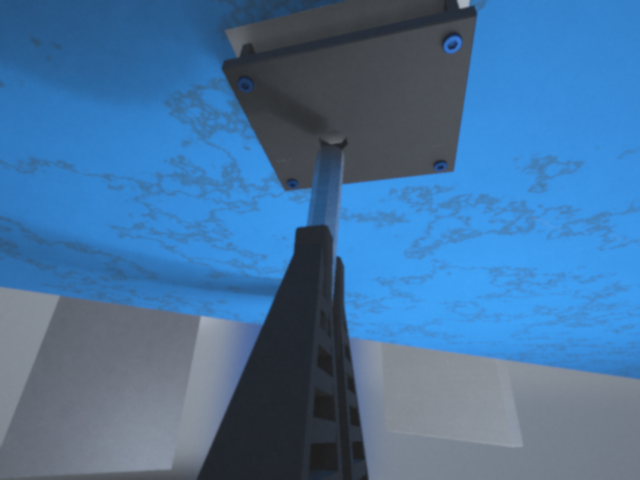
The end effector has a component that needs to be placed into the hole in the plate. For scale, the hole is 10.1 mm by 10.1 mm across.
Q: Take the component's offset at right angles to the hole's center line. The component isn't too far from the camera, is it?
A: No, it isn't.
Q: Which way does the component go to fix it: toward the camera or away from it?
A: Away from the camera, 3.1 mm.
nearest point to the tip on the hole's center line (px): (332, 161)
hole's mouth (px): (333, 141)
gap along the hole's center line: 9.7 mm
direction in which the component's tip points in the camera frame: [0.10, -0.86, 0.51]
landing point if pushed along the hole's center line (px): (331, 135)
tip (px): (330, 155)
